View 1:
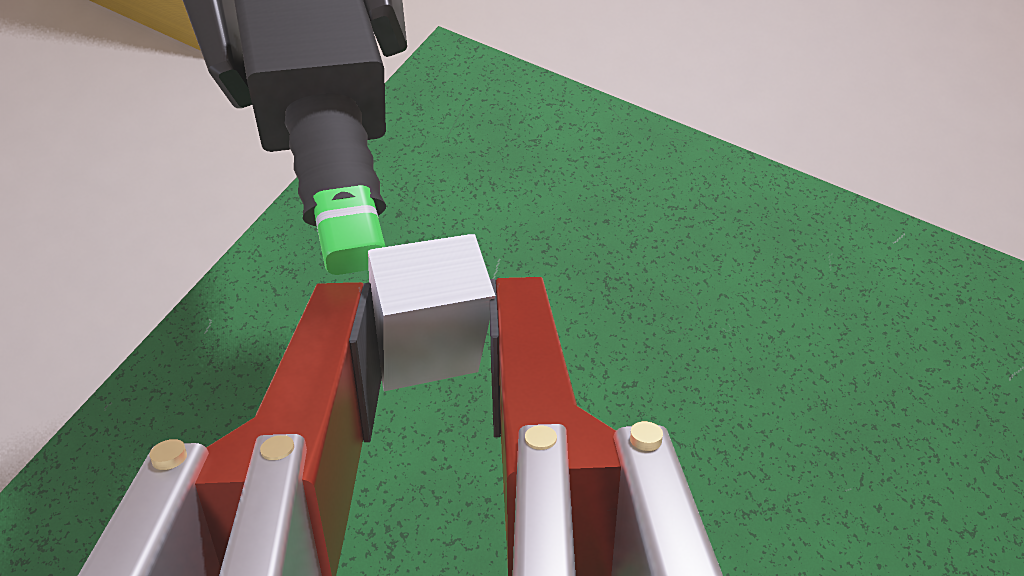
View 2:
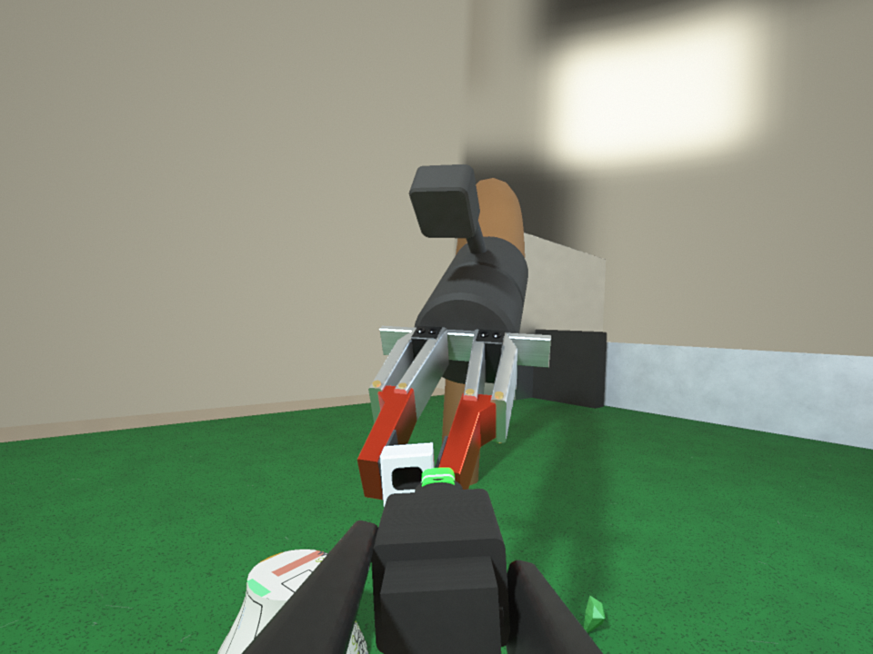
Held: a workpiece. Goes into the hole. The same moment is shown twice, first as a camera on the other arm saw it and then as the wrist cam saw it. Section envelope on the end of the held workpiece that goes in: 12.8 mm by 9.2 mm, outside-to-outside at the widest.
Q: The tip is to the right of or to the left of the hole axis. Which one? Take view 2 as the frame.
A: right
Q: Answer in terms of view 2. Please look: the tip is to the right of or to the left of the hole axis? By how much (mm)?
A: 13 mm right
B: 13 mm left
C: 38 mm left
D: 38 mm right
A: A
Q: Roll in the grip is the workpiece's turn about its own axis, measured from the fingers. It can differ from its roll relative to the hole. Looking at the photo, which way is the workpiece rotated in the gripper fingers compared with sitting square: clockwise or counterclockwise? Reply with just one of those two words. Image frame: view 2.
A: counterclockwise
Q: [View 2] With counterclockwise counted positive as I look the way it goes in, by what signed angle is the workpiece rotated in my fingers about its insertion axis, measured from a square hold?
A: 17°
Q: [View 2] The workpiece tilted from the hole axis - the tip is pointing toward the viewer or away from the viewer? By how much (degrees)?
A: 0 deg
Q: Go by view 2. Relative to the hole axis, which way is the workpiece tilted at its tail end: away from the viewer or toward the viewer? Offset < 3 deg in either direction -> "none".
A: none
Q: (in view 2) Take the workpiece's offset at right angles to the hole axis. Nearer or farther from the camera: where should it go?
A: farther
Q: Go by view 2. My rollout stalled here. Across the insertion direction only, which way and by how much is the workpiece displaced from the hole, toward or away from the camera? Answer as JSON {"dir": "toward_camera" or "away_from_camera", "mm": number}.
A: {"dir": "toward_camera", "mm": 2}
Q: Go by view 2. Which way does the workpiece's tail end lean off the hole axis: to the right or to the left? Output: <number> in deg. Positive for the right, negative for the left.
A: 0
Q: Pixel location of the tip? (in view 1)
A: [355, 260]
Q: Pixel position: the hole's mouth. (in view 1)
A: [420, 266]
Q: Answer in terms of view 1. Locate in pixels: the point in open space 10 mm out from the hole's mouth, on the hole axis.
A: [410, 229]
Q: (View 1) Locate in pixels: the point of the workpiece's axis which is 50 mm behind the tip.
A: [318, 95]
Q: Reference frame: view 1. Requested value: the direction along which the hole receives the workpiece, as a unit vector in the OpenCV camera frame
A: [0.29, 0.82, -0.50]
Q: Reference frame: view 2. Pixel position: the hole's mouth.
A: [407, 478]
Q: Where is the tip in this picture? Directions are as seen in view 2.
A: [438, 478]
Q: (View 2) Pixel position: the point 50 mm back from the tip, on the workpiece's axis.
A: [439, 540]
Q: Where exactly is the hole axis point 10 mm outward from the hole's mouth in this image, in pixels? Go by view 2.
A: [405, 487]
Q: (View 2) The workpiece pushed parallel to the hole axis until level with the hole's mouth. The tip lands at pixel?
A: [438, 475]
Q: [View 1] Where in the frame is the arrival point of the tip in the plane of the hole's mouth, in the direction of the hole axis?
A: [359, 275]
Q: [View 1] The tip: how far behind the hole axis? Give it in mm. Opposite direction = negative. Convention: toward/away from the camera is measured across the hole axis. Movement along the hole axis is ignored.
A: -2
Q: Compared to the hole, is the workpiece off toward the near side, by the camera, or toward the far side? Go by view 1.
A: Toward the near side, 2 mm.
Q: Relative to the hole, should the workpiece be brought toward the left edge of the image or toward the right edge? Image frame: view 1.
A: It should be brought toward the right edge.
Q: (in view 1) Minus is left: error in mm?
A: -13 mm
